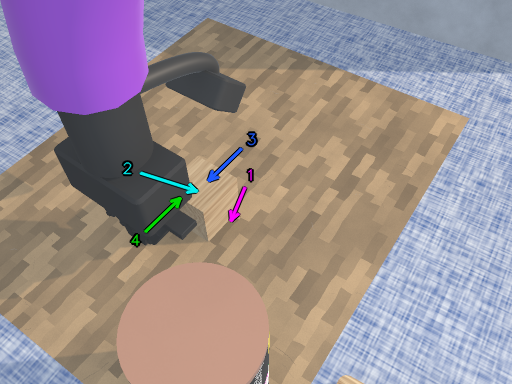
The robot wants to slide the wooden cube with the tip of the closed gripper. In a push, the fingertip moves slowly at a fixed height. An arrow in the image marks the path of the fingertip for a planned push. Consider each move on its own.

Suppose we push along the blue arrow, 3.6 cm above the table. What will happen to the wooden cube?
It slides along with almost no turn.

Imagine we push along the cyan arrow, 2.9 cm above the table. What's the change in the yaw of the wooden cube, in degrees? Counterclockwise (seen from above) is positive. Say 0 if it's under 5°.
0
